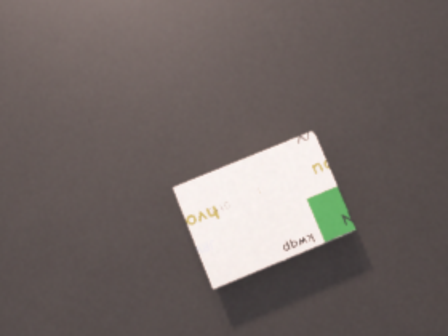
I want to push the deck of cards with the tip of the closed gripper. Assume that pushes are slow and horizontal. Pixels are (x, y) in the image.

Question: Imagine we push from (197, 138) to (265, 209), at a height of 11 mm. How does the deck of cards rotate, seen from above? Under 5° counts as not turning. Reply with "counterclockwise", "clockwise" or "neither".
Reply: neither
